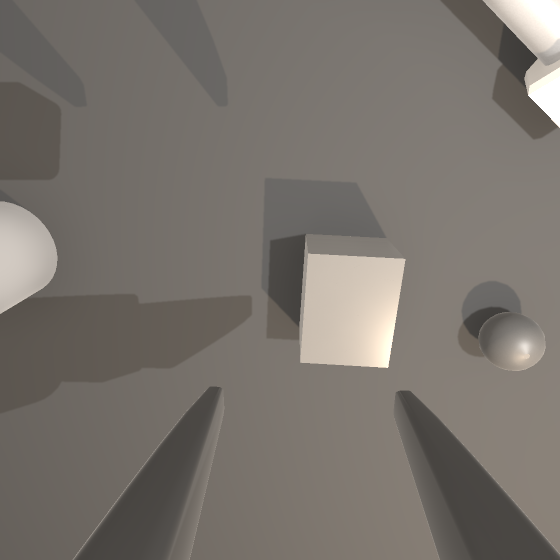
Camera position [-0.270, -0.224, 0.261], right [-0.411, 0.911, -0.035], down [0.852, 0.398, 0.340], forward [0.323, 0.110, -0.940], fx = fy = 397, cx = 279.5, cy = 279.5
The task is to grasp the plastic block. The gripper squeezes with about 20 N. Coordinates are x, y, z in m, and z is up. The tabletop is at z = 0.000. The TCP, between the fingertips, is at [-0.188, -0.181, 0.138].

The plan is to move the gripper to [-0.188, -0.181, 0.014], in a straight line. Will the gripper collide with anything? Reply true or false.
true

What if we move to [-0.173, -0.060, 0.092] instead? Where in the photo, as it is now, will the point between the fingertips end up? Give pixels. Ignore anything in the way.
[501, 452]

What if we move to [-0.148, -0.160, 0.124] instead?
[308, 468]

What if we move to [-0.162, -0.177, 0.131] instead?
[287, 442]

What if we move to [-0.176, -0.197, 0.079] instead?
[264, 336]

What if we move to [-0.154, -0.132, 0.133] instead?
[377, 498]

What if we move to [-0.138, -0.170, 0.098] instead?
[281, 433]

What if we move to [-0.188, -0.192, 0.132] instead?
[281, 381]
